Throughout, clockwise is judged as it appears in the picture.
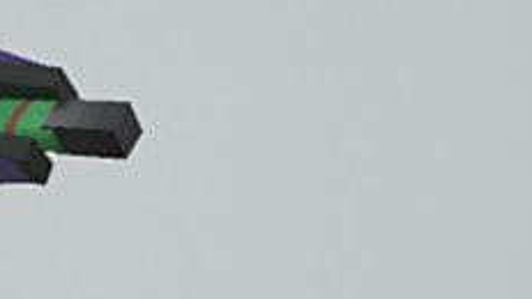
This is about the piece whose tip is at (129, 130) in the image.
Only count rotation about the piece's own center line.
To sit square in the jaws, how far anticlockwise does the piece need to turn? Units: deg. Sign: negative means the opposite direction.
+16
